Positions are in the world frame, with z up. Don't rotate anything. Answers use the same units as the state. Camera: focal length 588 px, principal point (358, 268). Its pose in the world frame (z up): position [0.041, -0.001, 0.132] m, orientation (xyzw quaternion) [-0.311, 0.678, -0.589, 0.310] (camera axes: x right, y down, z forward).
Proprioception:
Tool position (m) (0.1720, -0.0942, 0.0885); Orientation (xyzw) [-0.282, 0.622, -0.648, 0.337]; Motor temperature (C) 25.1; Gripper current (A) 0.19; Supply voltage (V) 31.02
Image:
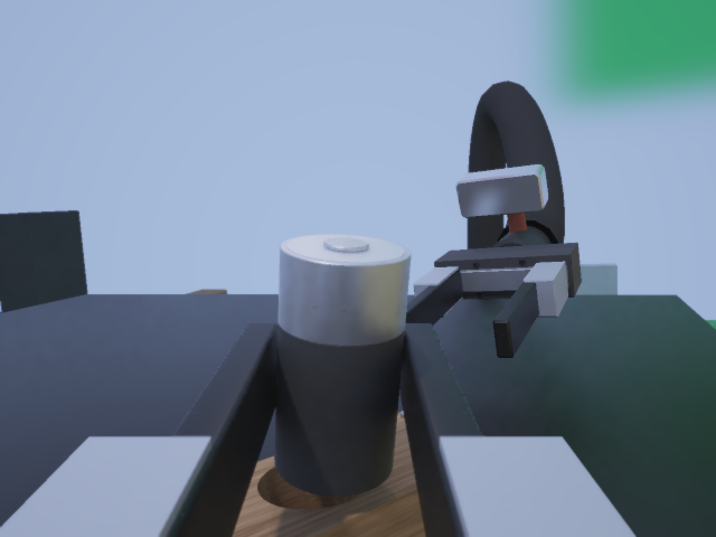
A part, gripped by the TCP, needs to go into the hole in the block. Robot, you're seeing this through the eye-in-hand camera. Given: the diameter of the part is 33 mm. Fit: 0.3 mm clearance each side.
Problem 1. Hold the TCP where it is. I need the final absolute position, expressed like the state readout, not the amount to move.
(0.1720, -0.0942, 0.0885)
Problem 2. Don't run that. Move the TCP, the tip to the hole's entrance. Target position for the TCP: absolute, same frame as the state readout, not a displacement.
(0.1824, -0.0940, 0.0791)
